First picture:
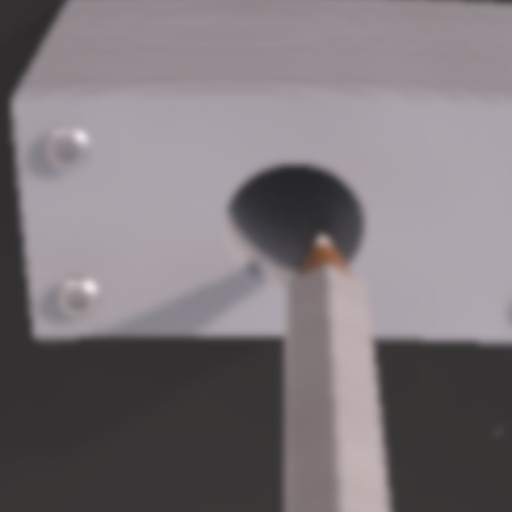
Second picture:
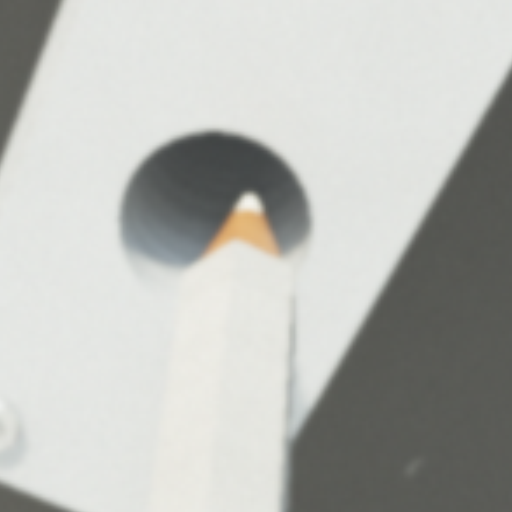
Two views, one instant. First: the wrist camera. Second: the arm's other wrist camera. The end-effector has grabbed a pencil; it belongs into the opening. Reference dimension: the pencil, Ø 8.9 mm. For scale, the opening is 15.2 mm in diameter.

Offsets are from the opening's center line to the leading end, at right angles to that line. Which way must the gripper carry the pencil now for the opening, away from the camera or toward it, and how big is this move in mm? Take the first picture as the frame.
Toward the camera, 1.7 mm.
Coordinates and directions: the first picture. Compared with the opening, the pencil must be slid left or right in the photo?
Left
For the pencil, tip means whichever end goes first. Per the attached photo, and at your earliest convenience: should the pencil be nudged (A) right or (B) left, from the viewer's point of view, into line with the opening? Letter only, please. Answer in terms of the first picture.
B
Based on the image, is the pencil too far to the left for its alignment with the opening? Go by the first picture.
No
